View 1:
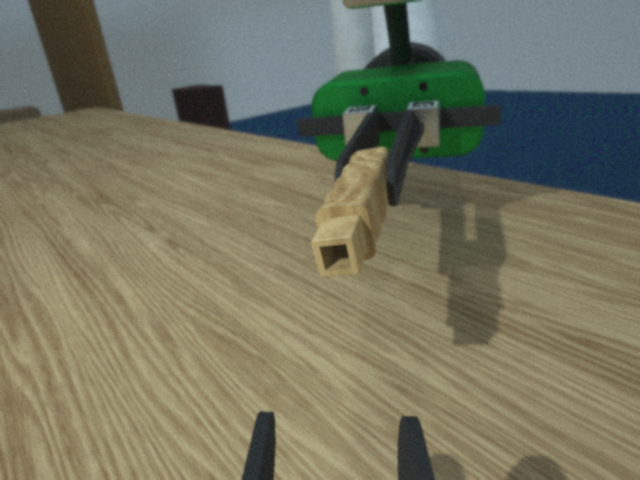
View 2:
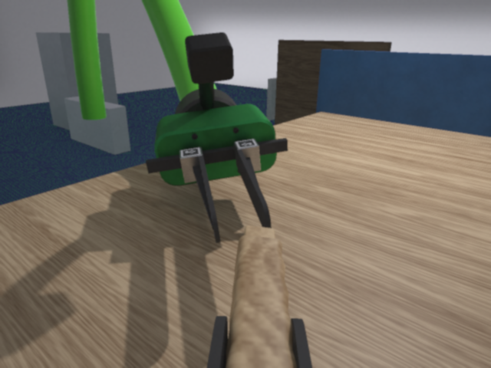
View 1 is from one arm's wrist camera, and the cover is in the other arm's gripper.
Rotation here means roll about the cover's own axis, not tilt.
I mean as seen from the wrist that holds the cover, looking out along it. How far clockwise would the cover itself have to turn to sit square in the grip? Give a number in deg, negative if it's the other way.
-7

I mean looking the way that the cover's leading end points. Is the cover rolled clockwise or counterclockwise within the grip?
Clockwise

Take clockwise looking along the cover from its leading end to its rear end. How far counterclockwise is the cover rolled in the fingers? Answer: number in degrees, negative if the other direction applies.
7

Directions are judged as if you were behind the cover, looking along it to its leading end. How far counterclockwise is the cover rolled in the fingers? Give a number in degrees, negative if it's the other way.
-7
